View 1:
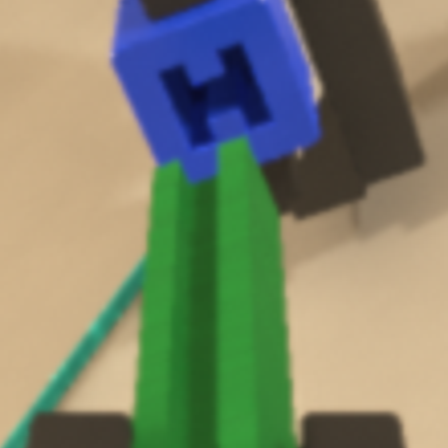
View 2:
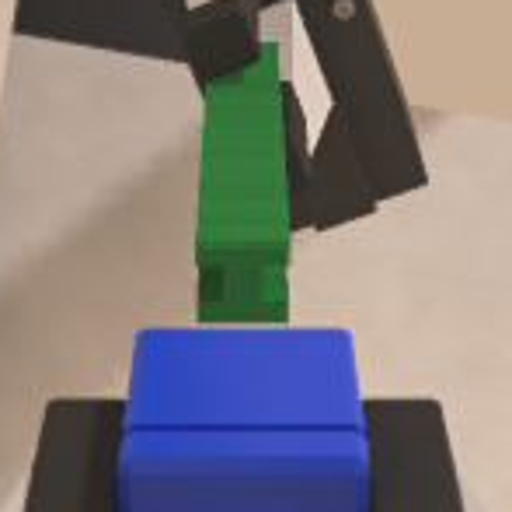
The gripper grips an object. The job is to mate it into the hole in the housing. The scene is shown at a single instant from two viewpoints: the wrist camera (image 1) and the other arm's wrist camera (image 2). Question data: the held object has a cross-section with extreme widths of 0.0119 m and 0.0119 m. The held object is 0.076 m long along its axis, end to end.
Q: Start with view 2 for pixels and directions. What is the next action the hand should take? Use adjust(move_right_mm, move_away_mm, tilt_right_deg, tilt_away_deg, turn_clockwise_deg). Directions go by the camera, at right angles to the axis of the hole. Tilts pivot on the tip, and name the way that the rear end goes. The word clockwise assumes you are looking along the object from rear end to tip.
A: adjust(0.1, 0.0, 0, 0, 0)
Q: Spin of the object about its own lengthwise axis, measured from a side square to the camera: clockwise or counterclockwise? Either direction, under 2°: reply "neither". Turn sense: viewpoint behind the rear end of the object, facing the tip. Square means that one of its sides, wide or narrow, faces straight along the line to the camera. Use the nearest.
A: neither
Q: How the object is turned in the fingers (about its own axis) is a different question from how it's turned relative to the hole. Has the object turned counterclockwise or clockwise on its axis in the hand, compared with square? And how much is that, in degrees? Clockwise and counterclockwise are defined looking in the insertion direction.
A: 22° counterclockwise
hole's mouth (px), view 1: (216, 98)
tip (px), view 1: (217, 192)
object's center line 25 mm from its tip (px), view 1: (217, 292)
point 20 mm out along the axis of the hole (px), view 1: (216, 159)
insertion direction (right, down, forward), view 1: [-0.02, -0.53, 0.85]
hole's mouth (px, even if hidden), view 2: (243, 417)
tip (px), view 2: (242, 286)
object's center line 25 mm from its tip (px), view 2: (243, 201)
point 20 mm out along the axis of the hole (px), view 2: (243, 323)
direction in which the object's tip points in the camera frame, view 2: [0.00, 0.52, -0.85]
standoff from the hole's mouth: 29.3 mm
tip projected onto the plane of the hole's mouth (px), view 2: (242, 417)
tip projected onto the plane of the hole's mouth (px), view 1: (216, 99)
